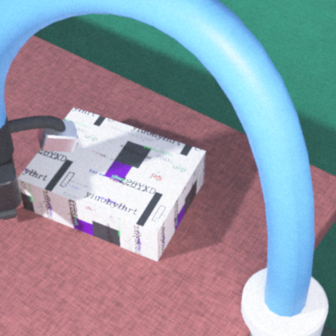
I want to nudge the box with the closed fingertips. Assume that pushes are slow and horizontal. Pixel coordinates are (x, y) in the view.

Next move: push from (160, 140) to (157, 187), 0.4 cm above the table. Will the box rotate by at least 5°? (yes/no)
yes
